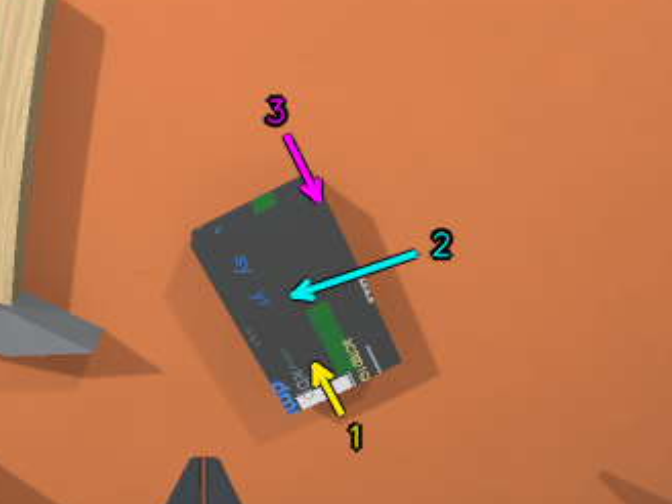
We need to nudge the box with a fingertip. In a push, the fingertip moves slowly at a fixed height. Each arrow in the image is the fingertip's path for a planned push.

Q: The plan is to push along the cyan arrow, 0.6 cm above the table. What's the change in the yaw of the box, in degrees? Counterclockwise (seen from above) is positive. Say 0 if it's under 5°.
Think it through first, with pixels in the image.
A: The push goes from [414, 253] to [294, 295].
In the image, it goes mostly left.
The center of mass is at [300, 299]. Projected to the push's height, it's at [298, 293].
The push's line passes through the center of mass.
Pushing left, through the center of mass, slides it with almost no turn.
Answer: 0
